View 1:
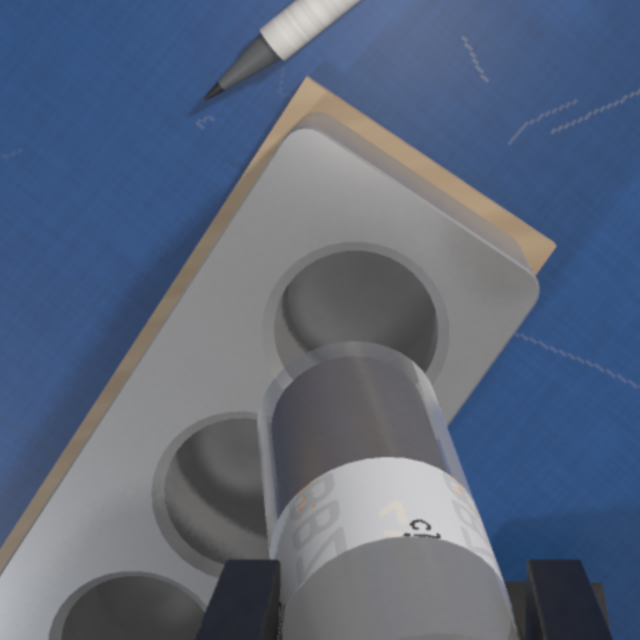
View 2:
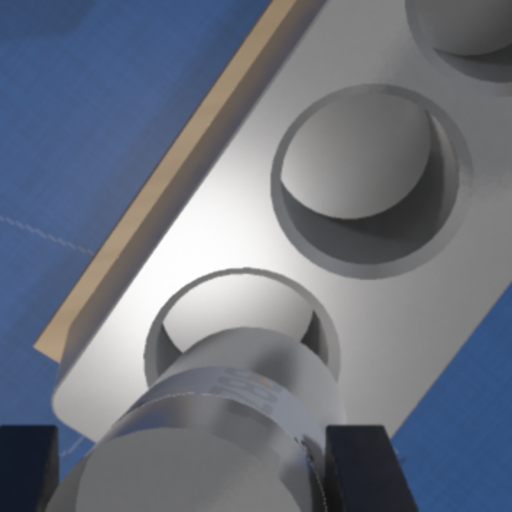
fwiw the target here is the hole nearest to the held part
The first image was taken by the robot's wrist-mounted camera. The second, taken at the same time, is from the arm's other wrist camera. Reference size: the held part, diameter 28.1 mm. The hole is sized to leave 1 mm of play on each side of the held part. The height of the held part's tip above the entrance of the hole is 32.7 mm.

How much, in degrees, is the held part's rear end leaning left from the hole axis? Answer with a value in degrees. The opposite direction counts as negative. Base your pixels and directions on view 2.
8

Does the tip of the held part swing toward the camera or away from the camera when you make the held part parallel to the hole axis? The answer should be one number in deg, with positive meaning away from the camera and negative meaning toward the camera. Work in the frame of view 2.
-14

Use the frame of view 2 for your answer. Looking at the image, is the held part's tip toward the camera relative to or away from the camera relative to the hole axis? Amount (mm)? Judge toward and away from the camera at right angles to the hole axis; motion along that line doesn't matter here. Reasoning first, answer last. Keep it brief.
View 2: tip at [250, 420], hole at [242, 360]
View 1: tip at [347, 418], hole at [355, 334]
Let g be the gap along the axis, d the offset away from view 2's camera, and s the offset to the right in view 2
s ≈ 0.5 mm
In view 2 it looks 8.8 mm out along the axis: 0.4 g + 0.92 d = 8.8
In view 1 it looks 13.1 mm out along the axis: 0.27 g - 0.93 d + 0.24 s = 13.1
Solving: g = 32.4 mm, d = -4.5 mm
Answer: toward, 4.5 mm
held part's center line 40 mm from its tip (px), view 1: [386, 587]
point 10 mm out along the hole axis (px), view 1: [353, 349]
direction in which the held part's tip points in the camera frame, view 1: [-0.16, -0.42, 0.89]
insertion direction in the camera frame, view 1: [0.00, -0.21, 0.98]
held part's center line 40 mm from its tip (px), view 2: [210, 499]
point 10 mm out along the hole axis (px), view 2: [244, 385]
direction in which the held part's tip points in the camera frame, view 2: [0.16, 0.01, 0.99]
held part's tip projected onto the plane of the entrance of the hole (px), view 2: [242, 336]
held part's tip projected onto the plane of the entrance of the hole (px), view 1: [355, 358]
